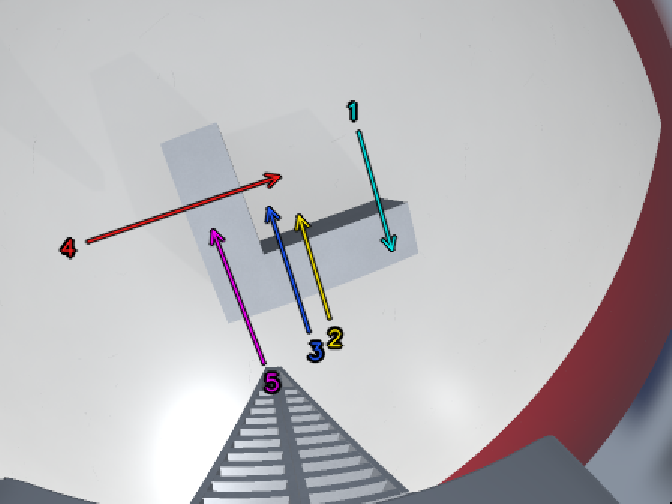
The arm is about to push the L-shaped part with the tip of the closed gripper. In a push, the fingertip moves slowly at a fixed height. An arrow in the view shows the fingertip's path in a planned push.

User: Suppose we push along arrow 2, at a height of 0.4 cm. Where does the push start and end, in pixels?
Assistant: From (329, 318) to (299, 216)

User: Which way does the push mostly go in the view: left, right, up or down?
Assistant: up

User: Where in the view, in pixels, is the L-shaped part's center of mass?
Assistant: (277, 233)

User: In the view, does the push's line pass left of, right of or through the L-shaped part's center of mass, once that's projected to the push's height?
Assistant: Right of it

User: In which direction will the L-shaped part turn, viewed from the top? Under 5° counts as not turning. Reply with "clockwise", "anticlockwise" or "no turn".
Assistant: anticlockwise
